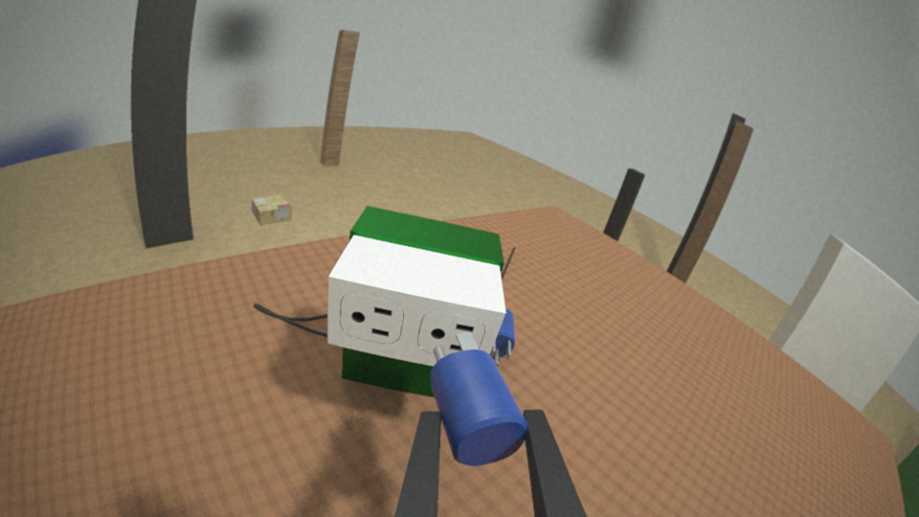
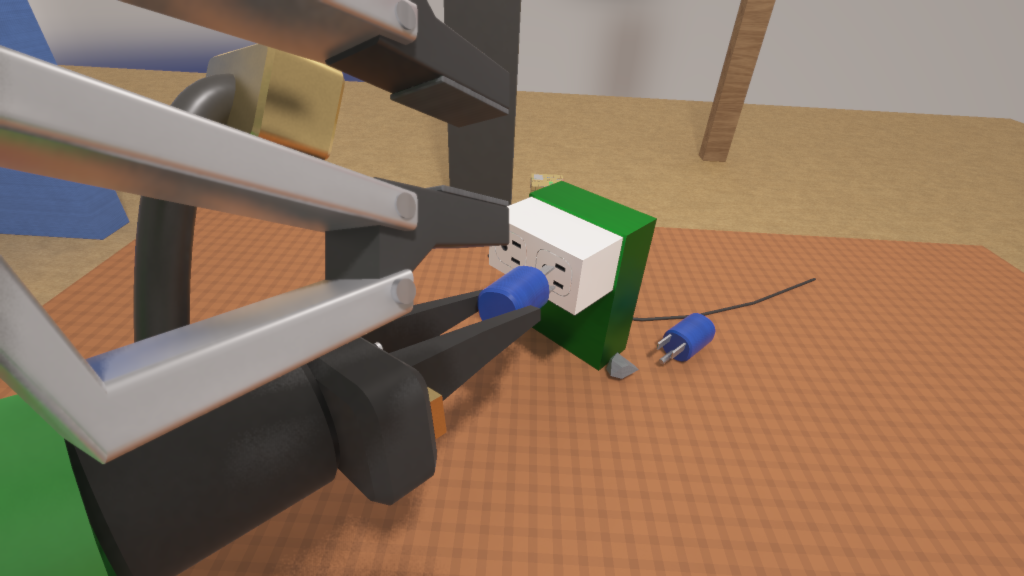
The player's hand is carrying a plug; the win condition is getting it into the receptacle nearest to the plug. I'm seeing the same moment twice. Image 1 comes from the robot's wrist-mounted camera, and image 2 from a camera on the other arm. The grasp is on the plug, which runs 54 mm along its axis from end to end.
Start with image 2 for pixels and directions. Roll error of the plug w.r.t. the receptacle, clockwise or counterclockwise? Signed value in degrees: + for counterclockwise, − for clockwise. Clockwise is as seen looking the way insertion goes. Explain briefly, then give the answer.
Across its tip, its midline runs from (542, 264) to (543, 286)
Matched to the receptacle, that would run from (544, 265) to (541, 285)
So it's rolled about 13° counterclockwise
Final answer: 13

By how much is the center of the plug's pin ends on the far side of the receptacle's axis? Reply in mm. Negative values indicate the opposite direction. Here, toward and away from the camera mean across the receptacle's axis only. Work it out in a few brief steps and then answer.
Image 2: tip at (542, 275), receptacle at (552, 272)
Image 1: tip at (451, 347), receptacle at (450, 336)
Let g be the gap along the axis, d the offset away from image 2's camera, and s the offset downward in image 2
s ≈ -1.5 mm
In image 2 it looks 6.0 mm out along the axis: 0.74 g + 0.67 d = 6.0
In image 1 it looks 0.6 mm across the axis (right is positive): -0.8 d + 0.6 s = 0.6
Solving: g = 9.8 mm, d = -1.9 mm
Final answer: -1.9

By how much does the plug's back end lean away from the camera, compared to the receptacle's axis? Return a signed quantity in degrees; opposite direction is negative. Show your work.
If it were straight, the plug would be seen about 49° from end-on
It's seen about 34° from end-on
Its back end leans 49 - 34 = 15° closer to the camera, so its tip points farther from the camera
Final answer: -15

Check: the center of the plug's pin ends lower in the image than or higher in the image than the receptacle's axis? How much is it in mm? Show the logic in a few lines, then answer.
Tip at (542, 275), receptacle at (552, 272)
Gap along the axis ≈ 9.9 mm
Pushed straight in, it lands at (553, 269)
Its miss has a component of 2.5 px up in the image
Scale that way ≈ 1.61 px/mm
Offset = 2.5 / 1.61 = 1.6 mm
Final answer: Higher, 1.6 mm
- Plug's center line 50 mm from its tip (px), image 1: (487, 435)
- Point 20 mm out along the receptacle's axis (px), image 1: (448, 367)
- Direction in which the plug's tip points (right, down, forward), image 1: [-0.26, -0.41, 0.88]
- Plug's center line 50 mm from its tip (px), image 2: (501, 308)
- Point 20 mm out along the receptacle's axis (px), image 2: (531, 285)
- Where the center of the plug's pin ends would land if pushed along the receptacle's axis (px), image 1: (452, 332)

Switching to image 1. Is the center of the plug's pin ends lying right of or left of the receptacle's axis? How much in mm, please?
Right, 0.6 mm
